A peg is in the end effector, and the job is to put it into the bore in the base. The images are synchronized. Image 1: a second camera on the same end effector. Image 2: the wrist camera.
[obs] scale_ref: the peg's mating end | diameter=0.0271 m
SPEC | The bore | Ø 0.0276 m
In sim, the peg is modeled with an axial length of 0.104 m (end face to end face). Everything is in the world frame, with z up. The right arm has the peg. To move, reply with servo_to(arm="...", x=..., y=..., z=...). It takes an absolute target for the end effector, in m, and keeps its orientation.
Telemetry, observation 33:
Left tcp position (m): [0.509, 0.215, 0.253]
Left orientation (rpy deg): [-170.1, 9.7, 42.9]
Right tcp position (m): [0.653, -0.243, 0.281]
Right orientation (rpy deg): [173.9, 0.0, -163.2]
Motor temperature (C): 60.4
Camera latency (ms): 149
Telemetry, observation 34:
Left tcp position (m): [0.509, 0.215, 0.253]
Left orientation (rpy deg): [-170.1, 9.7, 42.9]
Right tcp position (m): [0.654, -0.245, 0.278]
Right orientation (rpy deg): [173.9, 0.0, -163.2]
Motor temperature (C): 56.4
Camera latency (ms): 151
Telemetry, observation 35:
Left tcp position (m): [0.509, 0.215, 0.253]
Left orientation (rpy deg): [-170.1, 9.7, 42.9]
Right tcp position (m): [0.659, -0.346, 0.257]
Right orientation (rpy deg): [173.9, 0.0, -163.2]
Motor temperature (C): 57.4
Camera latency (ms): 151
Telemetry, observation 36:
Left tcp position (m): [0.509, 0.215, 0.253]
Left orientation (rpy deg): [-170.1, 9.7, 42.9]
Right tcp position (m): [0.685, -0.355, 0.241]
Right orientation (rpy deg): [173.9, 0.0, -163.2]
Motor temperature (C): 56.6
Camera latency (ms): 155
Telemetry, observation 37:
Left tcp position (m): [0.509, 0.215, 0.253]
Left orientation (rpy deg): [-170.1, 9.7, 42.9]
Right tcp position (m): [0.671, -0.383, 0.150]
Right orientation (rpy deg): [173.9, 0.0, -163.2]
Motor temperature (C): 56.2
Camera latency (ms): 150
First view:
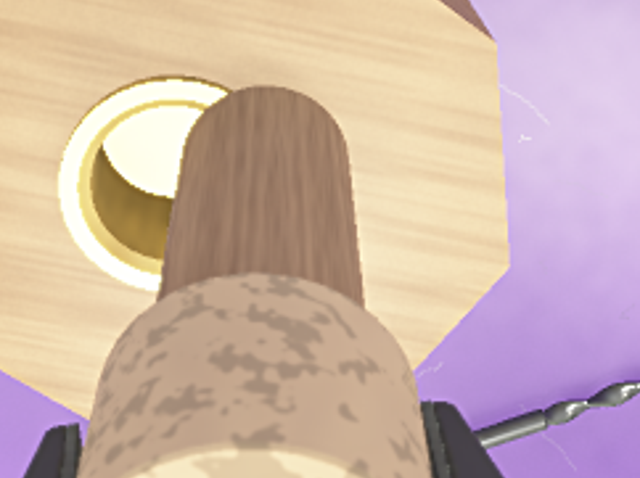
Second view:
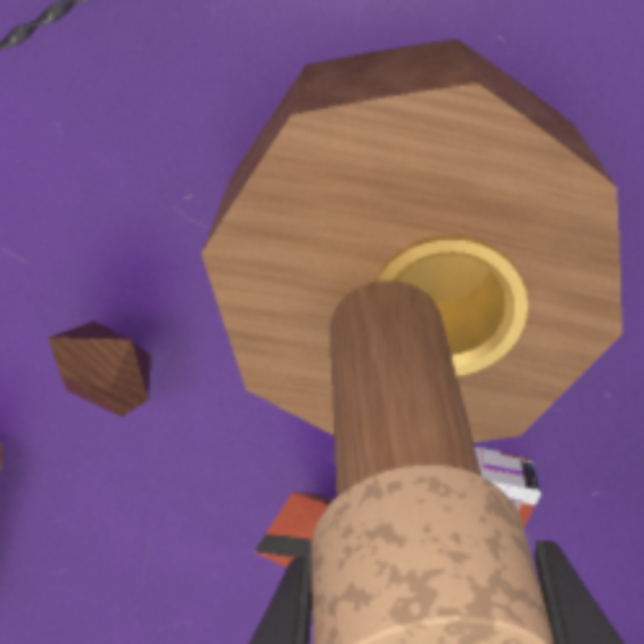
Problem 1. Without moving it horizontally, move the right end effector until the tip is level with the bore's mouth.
servo_to(arm="right", x=0.671, y=-0.383, z=0.149)
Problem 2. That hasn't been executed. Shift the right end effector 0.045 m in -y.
servo_to(arm="right", x=0.671, y=-0.428, z=0.150)
